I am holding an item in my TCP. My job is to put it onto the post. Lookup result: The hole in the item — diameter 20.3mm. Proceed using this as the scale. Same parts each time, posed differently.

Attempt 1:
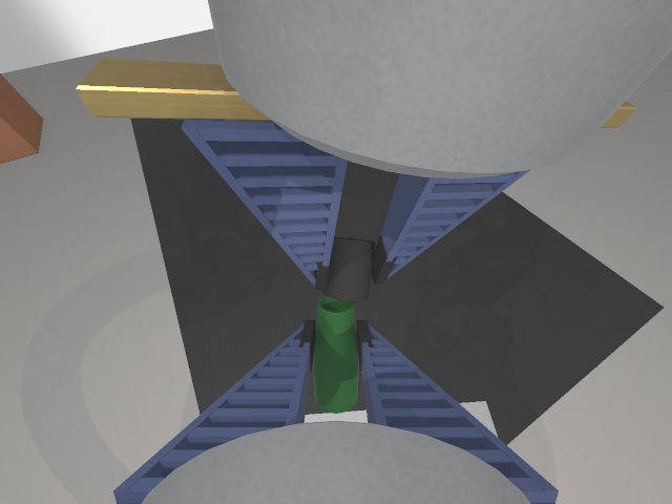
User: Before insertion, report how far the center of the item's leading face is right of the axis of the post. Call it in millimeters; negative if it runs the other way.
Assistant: 5
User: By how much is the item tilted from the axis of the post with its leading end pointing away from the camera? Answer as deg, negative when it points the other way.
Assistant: -15
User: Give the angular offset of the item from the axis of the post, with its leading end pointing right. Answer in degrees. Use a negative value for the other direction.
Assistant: -6
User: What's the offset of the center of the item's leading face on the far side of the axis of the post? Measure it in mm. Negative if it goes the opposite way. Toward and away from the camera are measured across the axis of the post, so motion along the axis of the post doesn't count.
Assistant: 1
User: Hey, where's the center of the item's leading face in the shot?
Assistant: (345, 295)
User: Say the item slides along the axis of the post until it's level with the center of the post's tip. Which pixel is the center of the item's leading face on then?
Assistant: (345, 301)
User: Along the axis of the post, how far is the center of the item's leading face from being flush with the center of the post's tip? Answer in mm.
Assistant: 4 mm

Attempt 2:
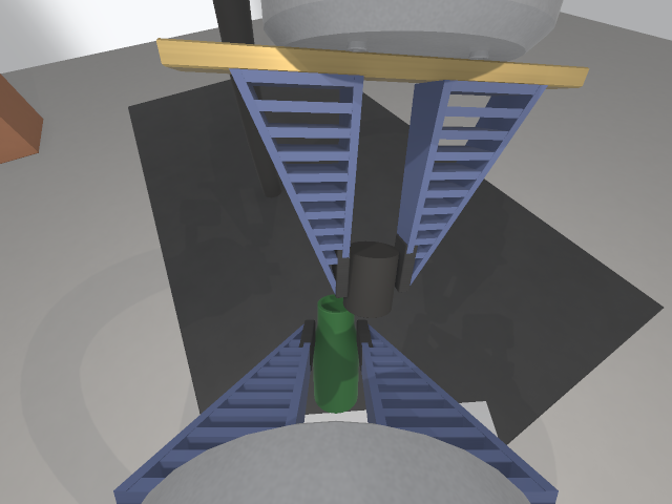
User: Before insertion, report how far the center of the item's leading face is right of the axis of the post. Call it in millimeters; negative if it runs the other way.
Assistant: 16
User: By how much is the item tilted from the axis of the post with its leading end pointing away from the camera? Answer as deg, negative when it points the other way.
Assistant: 0
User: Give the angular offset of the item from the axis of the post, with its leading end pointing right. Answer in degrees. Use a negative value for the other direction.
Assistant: -3
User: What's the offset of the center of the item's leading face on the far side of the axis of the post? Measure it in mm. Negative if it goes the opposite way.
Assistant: -5
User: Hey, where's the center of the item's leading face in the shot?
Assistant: (367, 304)
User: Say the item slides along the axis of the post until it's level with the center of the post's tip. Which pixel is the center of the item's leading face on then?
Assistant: (366, 309)
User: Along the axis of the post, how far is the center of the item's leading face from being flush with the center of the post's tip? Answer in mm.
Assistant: 3 mm

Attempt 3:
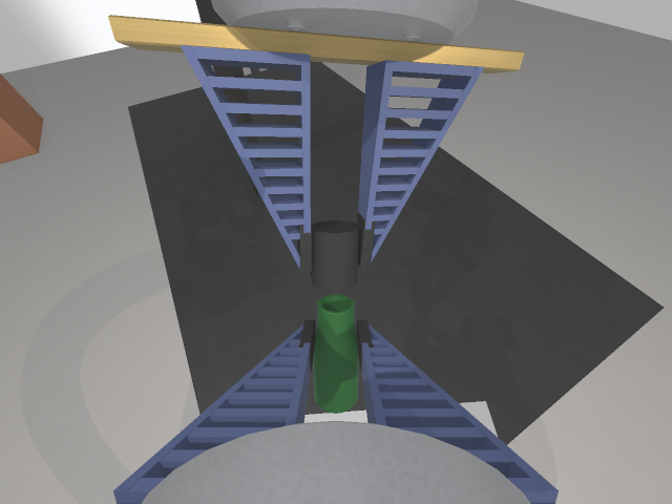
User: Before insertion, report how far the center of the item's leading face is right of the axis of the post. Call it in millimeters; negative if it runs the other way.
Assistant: -1
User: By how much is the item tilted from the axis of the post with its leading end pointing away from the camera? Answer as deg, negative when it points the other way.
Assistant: 0
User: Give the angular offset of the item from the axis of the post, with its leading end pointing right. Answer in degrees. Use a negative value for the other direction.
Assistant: 0
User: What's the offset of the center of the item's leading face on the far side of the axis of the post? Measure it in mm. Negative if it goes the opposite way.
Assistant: 4
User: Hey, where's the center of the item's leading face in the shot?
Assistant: (334, 280)
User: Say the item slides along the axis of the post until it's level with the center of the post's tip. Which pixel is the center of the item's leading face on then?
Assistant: (334, 298)
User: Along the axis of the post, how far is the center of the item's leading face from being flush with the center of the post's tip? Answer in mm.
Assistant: 11 mm

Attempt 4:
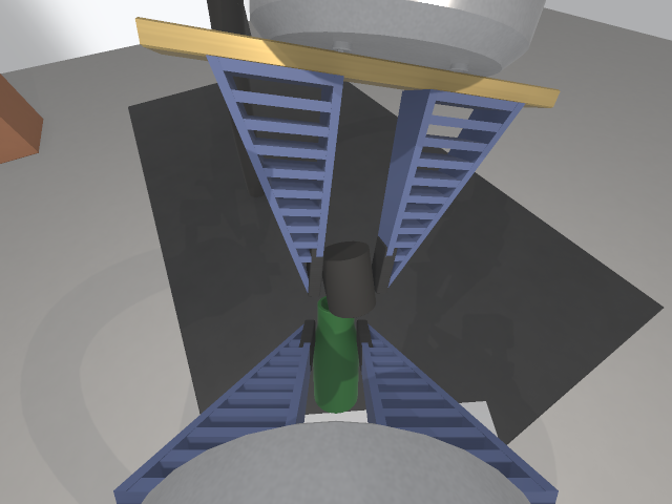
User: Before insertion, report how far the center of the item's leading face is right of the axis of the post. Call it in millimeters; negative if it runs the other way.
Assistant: 8
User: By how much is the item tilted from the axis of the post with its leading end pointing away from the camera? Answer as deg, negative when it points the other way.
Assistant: 1
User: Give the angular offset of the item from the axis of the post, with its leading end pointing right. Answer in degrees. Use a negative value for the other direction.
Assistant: 9
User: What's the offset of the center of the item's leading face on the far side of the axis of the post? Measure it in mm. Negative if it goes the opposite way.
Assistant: -4
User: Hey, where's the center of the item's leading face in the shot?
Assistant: (352, 304)
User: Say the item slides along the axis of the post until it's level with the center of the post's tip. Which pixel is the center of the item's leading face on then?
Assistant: (352, 307)
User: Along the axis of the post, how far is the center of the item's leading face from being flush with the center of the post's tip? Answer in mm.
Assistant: 2 mm

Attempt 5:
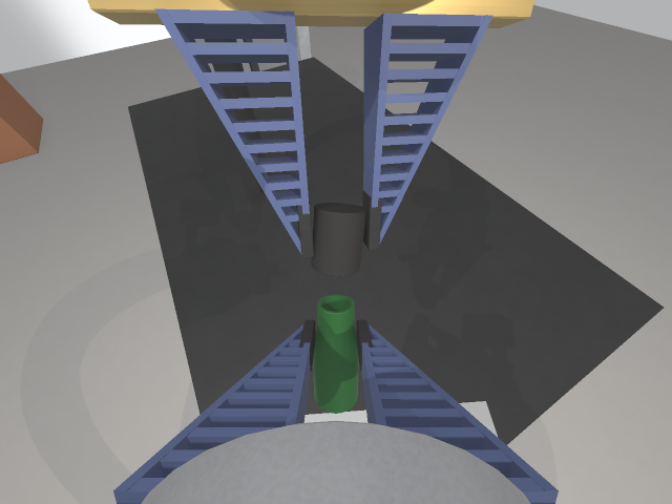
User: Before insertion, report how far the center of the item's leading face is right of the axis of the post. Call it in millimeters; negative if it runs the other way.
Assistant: 0
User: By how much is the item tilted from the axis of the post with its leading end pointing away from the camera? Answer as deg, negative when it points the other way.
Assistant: 0
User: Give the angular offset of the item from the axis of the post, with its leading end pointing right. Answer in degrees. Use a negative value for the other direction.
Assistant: -4
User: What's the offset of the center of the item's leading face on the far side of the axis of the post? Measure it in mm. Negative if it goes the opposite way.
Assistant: 0
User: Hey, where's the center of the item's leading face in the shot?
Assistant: (335, 266)
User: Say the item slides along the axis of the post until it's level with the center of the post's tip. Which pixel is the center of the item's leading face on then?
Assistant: (335, 302)
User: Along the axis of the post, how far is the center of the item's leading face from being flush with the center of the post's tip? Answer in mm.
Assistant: 20 mm

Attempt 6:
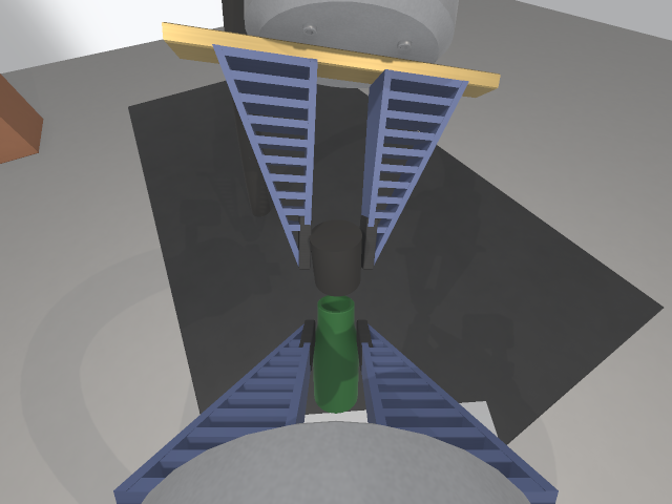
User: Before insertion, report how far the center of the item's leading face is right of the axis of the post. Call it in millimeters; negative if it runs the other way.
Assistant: 1
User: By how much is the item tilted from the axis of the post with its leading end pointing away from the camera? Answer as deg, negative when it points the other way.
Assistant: 21
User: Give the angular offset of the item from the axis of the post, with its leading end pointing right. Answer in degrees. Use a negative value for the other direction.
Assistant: 2
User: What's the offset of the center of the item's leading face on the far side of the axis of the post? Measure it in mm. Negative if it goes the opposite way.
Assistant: 5
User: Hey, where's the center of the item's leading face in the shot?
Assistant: (337, 279)
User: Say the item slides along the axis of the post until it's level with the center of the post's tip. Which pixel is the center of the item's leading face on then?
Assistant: (337, 297)
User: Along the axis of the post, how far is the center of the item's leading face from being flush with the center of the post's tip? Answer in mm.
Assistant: 11 mm

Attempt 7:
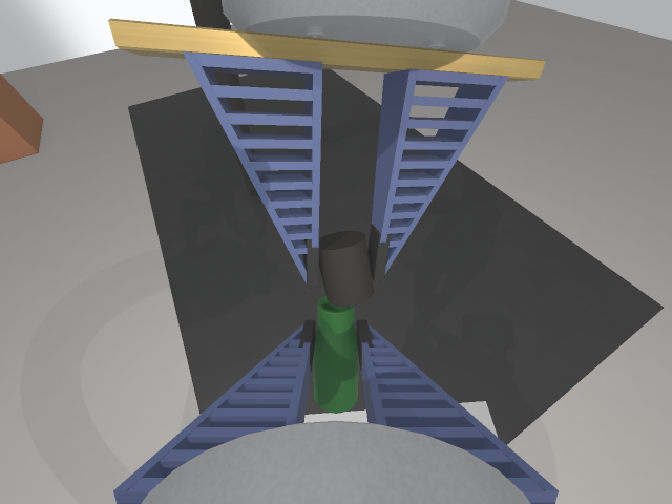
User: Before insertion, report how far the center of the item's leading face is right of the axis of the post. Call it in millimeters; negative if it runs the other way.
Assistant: 7
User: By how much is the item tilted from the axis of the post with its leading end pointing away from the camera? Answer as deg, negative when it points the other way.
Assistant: 2
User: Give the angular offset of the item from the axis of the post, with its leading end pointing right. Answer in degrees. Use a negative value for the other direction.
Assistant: 11
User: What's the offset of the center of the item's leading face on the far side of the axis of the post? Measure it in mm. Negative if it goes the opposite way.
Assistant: -2
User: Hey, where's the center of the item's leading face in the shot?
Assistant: (350, 293)
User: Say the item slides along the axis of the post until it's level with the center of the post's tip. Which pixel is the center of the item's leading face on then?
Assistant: (349, 305)
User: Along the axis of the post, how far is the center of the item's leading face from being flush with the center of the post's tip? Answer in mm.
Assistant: 7 mm

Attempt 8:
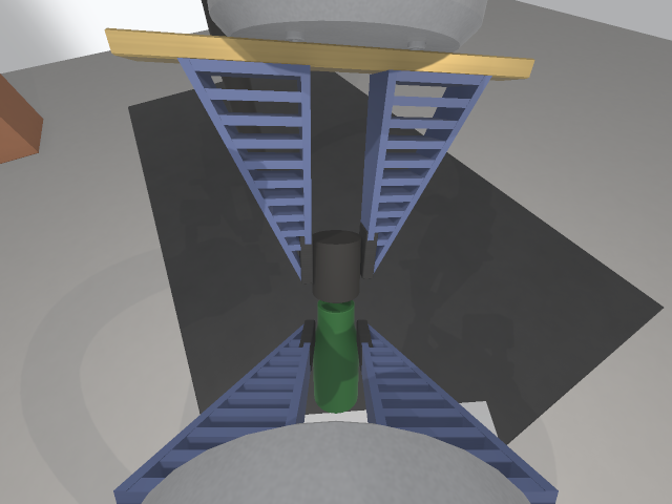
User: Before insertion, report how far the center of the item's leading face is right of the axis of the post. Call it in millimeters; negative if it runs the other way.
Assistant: 0
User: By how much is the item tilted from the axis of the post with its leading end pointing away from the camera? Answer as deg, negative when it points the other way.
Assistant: 0
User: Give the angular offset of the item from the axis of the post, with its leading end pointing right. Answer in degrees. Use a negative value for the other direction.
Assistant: 0
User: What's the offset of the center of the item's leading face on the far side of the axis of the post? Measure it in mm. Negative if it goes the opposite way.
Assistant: 0
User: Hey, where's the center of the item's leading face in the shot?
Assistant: (335, 291)
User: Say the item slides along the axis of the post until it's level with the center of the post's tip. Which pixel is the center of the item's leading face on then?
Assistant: (335, 303)
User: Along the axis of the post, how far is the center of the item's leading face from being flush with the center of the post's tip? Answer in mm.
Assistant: 7 mm
